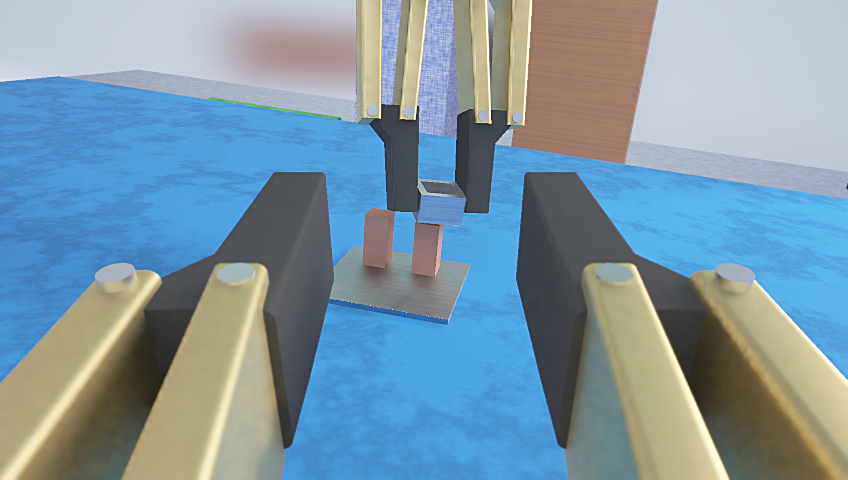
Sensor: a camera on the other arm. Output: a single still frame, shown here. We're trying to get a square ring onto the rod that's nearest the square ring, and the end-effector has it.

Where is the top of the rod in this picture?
(429, 220)
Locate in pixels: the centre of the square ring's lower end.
(434, 215)
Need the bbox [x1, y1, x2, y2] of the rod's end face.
[415, 215, 444, 226]
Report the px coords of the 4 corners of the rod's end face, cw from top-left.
(420, 215), (444, 218), (439, 226), (415, 222)
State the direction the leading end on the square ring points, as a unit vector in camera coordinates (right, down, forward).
[-0.16, 0.90, 0.40]
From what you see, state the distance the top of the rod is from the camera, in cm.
27.8 cm
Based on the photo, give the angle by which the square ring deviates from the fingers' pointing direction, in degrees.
21°
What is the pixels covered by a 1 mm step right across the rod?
2.2
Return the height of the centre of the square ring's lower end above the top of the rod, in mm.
4.1 mm
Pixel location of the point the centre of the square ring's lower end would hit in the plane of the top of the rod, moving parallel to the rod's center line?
(433, 223)
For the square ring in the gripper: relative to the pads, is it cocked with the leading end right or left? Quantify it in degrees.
Left, 4°
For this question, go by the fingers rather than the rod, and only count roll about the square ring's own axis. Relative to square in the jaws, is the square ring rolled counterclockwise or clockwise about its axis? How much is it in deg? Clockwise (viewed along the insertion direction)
Counterclockwise, 2°
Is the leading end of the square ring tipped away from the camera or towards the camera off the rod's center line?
Away
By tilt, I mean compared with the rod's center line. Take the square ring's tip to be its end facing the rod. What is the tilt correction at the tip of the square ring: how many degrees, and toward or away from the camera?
2° toward the camera
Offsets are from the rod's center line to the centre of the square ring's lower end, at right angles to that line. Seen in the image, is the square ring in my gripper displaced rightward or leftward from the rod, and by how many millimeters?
Rightward, 1.8 mm
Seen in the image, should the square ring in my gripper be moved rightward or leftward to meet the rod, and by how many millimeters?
Leftward, 1.8 mm
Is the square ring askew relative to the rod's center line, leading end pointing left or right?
Left
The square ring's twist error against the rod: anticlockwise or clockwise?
The twist error is anticlockwise.
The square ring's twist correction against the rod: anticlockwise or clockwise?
The twist correction is clockwise.
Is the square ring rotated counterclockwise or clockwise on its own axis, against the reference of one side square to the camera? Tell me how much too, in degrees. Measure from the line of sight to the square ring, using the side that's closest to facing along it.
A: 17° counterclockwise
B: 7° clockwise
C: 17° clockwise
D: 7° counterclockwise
A
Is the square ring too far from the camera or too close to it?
Too close to the camera, by 3.9 mm.
